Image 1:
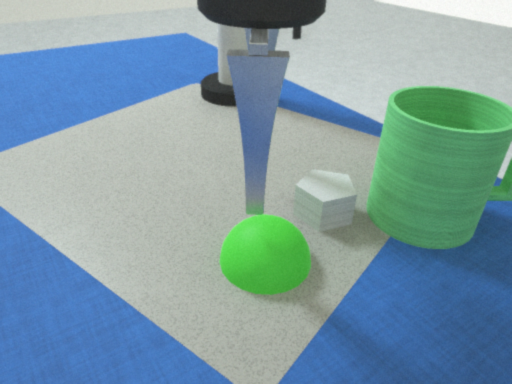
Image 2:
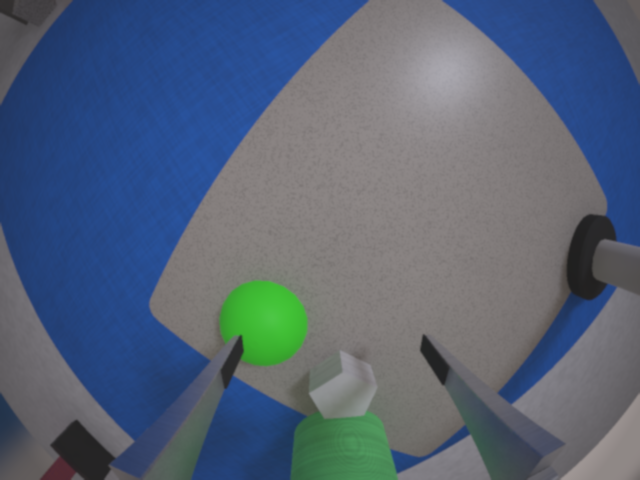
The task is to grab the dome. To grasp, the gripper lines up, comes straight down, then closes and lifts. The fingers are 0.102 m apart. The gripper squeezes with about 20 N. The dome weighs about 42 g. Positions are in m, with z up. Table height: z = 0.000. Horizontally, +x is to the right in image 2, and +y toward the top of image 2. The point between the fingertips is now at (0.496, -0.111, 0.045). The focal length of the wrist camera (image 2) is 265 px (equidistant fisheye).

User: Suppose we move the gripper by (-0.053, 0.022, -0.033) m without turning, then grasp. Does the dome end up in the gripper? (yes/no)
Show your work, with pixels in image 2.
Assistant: Open fingertips: (181, 284) and (328, 291)
Their height above the table: 0.012 m
Way in: clear.
The fingers overlap it by 0.009 m from their tips.
They meet a corner or a slope.
That's too steep for friction to hold.
Answer: no
